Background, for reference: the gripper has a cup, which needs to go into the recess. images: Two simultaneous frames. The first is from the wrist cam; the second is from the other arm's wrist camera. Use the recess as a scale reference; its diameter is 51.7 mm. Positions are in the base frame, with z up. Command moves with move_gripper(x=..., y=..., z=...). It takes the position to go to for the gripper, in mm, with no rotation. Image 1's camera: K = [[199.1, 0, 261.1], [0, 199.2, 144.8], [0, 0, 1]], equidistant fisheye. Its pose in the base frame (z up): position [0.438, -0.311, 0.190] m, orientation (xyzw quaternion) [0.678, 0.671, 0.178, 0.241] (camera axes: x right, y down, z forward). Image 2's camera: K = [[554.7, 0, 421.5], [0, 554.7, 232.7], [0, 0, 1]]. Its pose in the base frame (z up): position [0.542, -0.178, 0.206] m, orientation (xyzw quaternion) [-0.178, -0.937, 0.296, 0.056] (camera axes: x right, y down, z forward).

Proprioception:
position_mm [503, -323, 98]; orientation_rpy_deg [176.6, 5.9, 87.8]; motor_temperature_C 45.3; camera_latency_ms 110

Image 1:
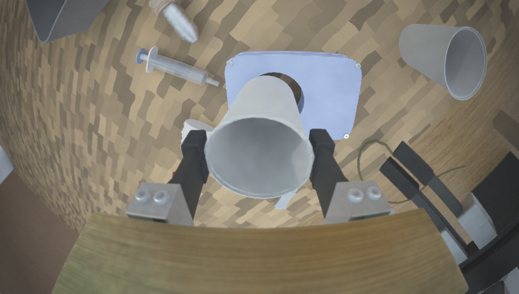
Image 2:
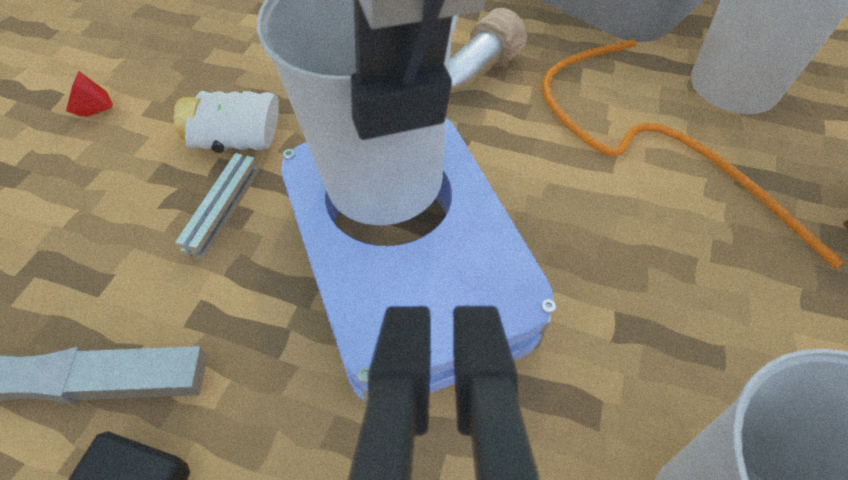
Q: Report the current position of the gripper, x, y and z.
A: [503, -323, 98]
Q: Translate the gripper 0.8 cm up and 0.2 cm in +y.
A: move_gripper(x=503, y=-321, z=106)
